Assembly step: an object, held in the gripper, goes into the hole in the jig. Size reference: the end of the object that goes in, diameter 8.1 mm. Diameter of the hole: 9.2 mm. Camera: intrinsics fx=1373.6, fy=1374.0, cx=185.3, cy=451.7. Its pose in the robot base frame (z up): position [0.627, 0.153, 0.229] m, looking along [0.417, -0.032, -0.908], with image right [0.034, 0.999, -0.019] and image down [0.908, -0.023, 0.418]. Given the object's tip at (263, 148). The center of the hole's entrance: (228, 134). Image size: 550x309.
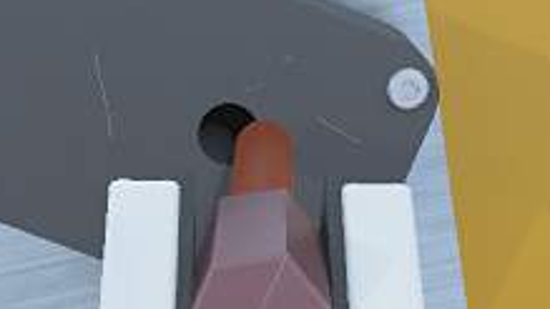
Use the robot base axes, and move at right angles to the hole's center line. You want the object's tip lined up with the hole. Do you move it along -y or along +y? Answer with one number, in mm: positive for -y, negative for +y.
4.9

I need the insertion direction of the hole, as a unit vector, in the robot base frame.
[0.00, 0.00, -1.00]

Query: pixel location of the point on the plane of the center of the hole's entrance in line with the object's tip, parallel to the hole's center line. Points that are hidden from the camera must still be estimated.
(261, 136)

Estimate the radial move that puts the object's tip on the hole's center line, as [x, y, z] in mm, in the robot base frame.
[-0.5, -4.9, 0.0]

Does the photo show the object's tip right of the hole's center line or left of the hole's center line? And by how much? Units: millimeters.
Right, 4.9 mm

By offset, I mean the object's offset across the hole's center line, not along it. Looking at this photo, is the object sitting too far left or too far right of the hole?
It's sitting too far right.

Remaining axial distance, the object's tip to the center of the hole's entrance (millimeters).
Can't tell exactly from nearly end-on: roughly 0 to 20 mm. A look from the side would settle it.

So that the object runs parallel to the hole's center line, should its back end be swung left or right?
Right

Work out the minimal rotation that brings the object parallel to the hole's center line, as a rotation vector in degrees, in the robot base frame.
[-2, 0, 0]

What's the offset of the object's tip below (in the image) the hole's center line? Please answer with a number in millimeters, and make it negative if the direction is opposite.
0.3

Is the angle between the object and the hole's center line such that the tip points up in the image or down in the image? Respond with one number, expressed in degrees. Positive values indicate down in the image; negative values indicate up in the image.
0

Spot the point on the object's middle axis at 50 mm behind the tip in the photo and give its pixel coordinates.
(260, 246)
